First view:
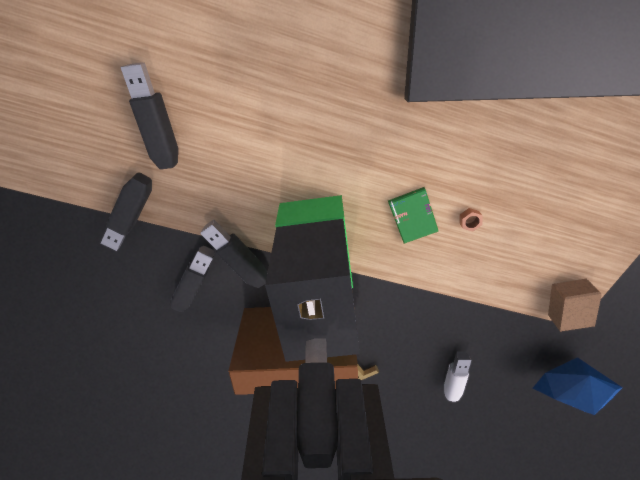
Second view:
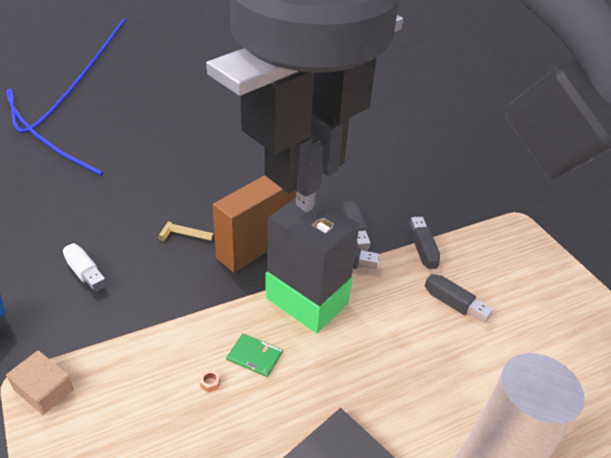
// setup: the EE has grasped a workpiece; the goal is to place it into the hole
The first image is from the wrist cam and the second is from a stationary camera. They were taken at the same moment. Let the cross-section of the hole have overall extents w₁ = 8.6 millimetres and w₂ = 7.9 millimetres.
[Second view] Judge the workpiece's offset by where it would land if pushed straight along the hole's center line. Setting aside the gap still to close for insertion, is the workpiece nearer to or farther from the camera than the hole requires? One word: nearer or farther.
farther
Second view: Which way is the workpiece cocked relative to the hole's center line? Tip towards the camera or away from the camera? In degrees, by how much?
1° away
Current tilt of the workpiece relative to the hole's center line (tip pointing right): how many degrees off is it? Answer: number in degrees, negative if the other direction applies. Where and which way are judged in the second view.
1
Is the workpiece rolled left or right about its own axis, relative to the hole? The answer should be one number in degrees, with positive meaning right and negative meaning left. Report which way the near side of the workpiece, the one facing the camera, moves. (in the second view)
-8
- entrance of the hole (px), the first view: [310, 309]
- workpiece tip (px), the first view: [316, 346]
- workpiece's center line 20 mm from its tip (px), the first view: [316, 392]
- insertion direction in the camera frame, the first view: [-0.01, -0.52, 0.85]
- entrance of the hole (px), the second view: [323, 225]
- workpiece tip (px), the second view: [306, 206]
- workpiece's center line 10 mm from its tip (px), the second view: [306, 191]
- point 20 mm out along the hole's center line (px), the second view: [326, 195]
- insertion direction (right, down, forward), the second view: [-0.05, 0.73, 0.68]
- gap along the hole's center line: 6.0 mm
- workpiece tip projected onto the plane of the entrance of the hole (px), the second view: [305, 214]
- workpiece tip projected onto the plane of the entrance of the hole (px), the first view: [316, 334]
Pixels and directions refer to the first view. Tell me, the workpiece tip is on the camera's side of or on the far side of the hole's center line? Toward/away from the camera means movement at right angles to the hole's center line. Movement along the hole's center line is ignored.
far side
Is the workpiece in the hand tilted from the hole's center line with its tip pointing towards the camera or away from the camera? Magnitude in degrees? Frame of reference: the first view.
0°
